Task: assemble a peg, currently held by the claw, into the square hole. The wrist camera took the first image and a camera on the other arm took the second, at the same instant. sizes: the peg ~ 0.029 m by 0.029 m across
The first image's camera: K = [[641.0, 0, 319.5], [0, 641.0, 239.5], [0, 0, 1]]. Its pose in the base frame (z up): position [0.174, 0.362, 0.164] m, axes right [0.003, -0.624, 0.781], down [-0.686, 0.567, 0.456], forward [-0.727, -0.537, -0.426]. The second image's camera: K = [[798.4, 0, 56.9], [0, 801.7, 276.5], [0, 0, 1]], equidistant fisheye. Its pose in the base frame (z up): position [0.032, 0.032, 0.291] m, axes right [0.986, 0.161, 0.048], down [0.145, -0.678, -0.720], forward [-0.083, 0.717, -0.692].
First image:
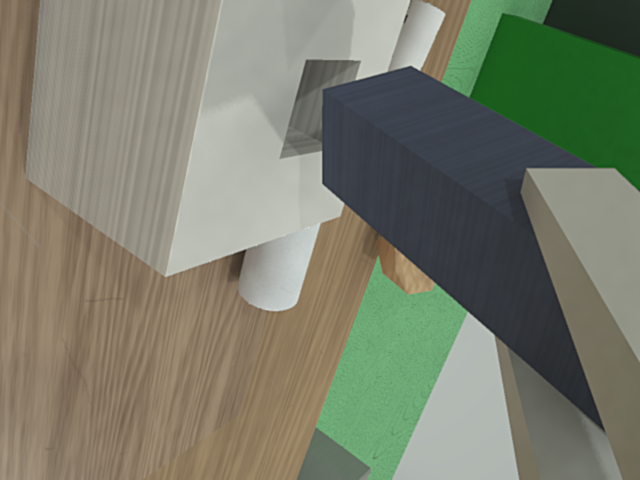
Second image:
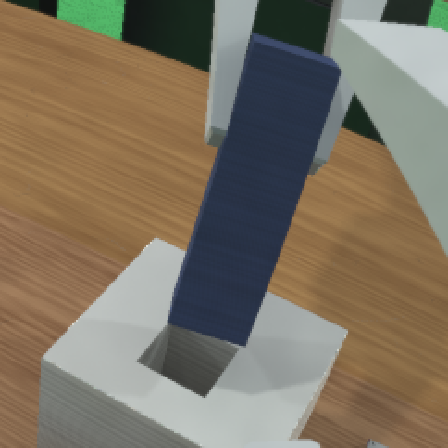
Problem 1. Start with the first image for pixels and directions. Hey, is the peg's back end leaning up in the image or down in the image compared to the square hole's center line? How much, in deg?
7° down

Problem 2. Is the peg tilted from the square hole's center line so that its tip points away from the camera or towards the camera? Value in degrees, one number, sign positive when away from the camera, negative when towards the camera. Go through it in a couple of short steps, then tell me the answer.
If it were straight, the peg would be seen about 64° from end-on
It's seen about 45° from end-on
Its back end leans 64 - 45 = 19° towards the camera, so its tip points away from the camera
So: 19

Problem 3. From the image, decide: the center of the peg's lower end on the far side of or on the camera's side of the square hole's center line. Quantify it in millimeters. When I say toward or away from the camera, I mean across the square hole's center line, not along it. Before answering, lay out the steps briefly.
The first image: tip at (365, 125), square hole at (321, 108)
The second image: tip at (208, 317), square hole at (188, 355)
Let g be the gap along the axis, d the offset away from the first image's camera, and s the offset downward in the first image
s ≈ -0.9 mm
In the first image it looks 13.3 mm out along the axis: 0.86 g + 0.51 d = 13.3
In the second image it looks 15.0 mm out along the axis: 0.67 g - 0.62 d + 0.41 s = 15.0
Solving: g = 18.4 mm, d = -4.9 mm
So: 4.9 mm to the camera's side

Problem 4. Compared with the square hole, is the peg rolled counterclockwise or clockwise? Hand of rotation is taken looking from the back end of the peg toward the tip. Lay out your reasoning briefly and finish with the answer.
Across its tip, its midline runs from (363, 169) to (368, 76)
Matched to the square hole, that would run from (349, 171) to (382, 75)
So it's rolled about 20° counterclockwise
So: Counterclockwise
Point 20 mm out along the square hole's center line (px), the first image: (375, 133)
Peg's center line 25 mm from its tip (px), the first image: (422, 165)
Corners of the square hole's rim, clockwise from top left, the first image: (305, 59), (361, 60), (334, 148), (279, 159)
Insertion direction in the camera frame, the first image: [-0.78, -0.46, 0.43]
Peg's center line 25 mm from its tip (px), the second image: (229, 257)
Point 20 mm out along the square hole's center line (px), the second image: (198, 319)
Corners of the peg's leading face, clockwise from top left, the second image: (173, 290), (245, 312), (245, 347), (167, 323)
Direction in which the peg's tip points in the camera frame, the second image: [-0.22, 0.88, 0.43]
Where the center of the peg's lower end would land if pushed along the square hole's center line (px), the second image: (199, 350)
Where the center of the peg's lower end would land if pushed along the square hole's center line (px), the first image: (314, 101)
